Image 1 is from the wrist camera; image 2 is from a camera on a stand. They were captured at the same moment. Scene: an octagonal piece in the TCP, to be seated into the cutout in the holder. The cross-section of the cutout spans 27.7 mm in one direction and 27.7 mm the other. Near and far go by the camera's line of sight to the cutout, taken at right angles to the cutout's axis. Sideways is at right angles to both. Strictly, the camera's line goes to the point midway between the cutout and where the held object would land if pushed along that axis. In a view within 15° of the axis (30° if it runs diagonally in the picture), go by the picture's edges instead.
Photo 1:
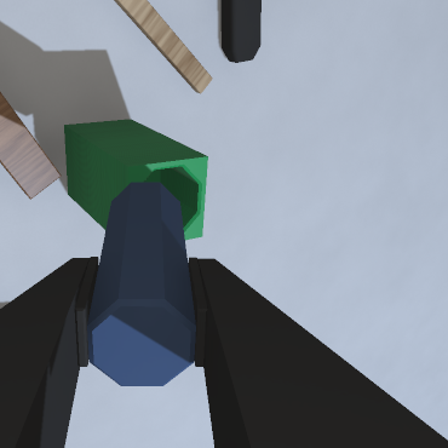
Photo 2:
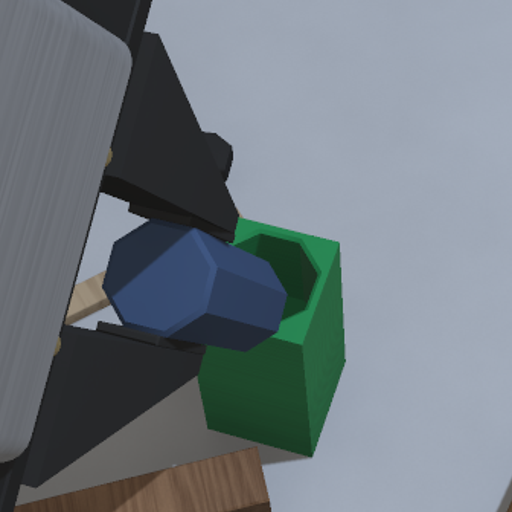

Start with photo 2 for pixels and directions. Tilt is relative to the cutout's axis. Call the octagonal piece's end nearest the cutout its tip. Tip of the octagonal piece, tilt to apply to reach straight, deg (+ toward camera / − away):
25°
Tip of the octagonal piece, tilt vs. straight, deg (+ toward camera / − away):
-25°
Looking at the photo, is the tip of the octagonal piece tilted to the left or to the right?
To the right.
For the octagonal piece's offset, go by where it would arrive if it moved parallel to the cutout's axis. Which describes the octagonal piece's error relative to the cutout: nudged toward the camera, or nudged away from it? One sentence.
It's nudged toward the camera.
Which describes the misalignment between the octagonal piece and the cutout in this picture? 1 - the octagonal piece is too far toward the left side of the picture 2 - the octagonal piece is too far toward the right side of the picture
1
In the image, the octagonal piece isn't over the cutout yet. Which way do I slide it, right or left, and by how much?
Right, 7.0 mm
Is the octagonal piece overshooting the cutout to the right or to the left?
left
